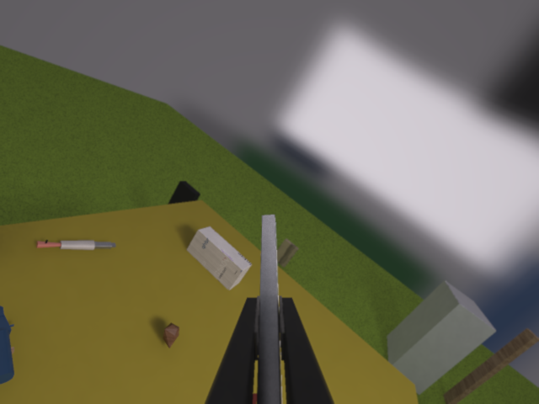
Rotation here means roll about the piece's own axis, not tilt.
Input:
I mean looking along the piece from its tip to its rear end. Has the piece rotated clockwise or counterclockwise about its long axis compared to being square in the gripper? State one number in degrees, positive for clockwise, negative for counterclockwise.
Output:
4
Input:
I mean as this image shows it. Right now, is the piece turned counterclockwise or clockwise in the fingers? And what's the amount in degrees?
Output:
Counterclockwise, 4°
